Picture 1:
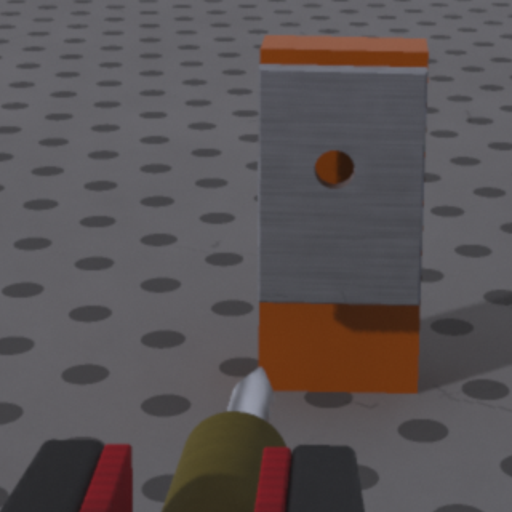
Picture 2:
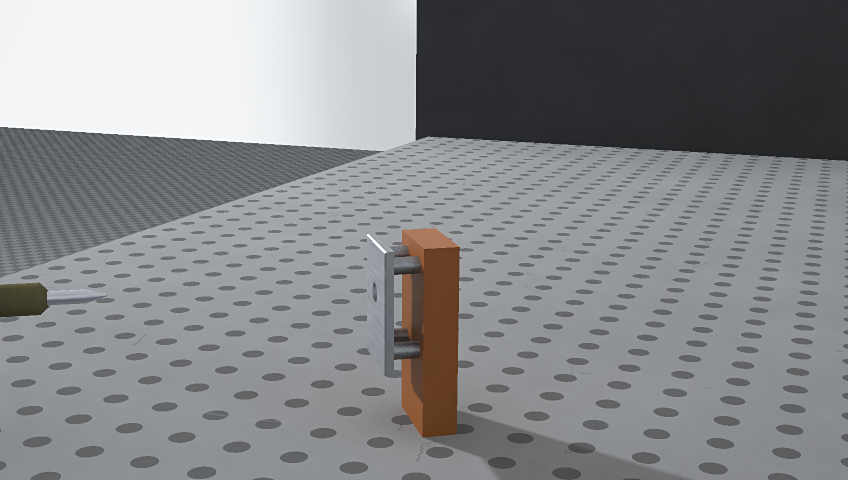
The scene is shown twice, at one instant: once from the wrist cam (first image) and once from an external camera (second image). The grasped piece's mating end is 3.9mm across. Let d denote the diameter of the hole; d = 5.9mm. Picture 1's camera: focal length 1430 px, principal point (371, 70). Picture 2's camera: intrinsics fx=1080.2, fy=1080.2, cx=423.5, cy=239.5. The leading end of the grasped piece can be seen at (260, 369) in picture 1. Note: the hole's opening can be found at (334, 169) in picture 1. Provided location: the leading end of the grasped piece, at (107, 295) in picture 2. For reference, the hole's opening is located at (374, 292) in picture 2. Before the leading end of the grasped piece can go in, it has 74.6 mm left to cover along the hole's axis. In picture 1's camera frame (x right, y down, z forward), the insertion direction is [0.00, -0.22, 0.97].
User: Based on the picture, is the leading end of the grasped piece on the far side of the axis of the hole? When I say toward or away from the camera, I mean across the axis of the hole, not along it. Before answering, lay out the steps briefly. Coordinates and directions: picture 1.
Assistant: Picture 1: tip at (260, 369), hole at (334, 169)
Picture 2: tip at (107, 295), hole at (374, 292)
Let g be the gap along the axis, d the offset away from picture 1's camera, and s the offset to the right in picture 1
s ≈ -5.5 mm
In picture 1 it looks 19.5 mm out along the axis: 0.29 g + 0.96 d + 0.04 s = 19.5
In picture 2 it looks 73.9 mm out along the axis: 0.98 g + 0.08 d - 0.19 s = 73.9
Solving: g = 74.5 mm, d = -2.0 mm
So: No
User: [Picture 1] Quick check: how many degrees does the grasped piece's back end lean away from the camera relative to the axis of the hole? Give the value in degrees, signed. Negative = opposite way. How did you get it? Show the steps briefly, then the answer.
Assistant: If it were straight, the grasped piece would be seen about 25° from end-on
It's seen about 26° from end-on
Its back end leans 26 - 25 = 1° away from the camera, so its tip points towards the camera
So: +1
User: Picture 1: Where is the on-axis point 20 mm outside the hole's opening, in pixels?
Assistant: (331, 213)
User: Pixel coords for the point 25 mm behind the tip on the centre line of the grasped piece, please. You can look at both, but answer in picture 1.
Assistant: (223, 506)
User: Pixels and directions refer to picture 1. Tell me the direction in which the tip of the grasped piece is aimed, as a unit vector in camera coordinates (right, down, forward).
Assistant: [0.04, -0.22, 0.97]
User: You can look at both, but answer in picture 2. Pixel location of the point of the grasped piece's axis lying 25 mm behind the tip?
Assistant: (11, 300)
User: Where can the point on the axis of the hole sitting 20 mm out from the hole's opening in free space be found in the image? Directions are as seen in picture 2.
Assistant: (306, 296)
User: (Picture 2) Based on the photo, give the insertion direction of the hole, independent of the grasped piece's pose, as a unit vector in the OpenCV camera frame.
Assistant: [0.97, -0.05, 0.25]
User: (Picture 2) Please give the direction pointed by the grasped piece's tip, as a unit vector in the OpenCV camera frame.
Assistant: [0.98, -0.04, 0.21]
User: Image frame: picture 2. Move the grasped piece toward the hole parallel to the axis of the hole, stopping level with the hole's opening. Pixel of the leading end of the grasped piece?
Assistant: (370, 279)
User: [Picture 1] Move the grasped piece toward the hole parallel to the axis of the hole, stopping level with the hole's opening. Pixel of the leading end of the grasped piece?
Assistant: (298, 152)
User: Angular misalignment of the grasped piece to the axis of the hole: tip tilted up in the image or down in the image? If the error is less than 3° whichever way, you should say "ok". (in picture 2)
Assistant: ok
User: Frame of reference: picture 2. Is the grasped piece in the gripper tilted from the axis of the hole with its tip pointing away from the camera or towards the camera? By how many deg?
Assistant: Towards, 2°
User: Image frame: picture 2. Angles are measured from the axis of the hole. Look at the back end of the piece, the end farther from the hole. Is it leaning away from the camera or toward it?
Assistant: Away
